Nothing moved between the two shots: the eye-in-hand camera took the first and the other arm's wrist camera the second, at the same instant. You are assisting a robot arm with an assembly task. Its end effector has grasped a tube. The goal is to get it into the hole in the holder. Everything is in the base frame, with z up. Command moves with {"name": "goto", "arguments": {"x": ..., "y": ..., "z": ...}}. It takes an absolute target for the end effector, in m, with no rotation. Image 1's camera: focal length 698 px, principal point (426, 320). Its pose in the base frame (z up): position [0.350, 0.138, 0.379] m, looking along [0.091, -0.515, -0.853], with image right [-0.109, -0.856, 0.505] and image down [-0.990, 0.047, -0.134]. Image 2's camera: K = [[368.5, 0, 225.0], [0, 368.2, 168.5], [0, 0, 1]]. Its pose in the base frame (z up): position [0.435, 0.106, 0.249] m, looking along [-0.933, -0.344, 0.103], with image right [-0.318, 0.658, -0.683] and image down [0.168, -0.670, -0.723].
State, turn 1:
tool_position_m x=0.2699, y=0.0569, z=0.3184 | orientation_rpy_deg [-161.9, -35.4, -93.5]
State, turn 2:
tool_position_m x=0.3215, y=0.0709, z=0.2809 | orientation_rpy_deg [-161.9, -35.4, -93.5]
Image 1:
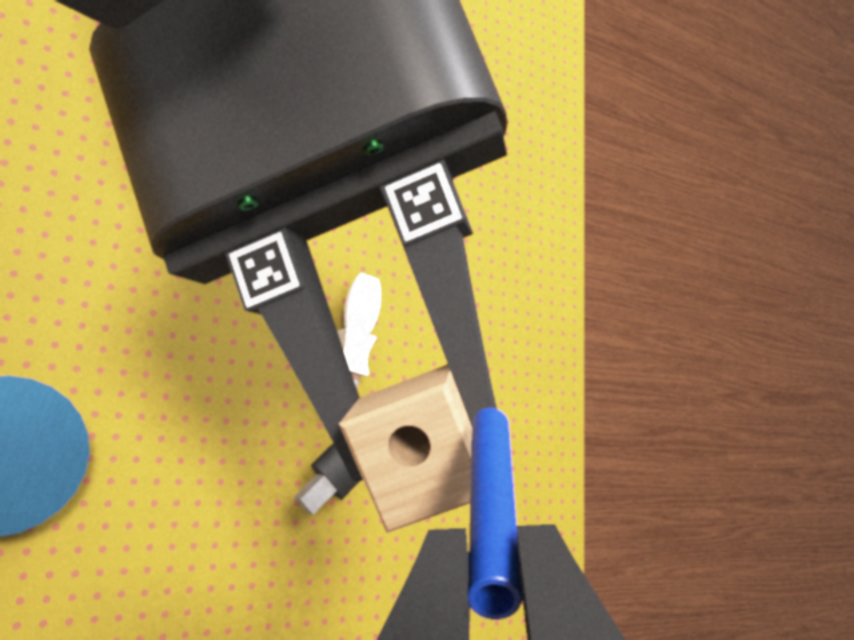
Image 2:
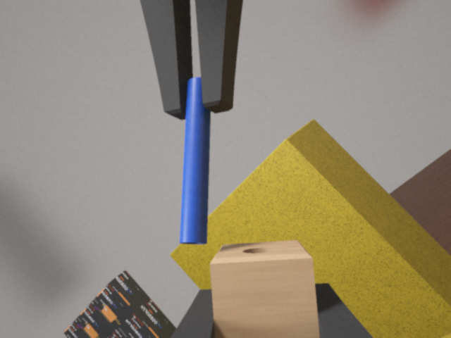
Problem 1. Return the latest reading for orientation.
[-161.9, -35.4, -93.5]
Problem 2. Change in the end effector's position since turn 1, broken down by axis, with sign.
x=0.0516, y=0.0140, z=-0.0375
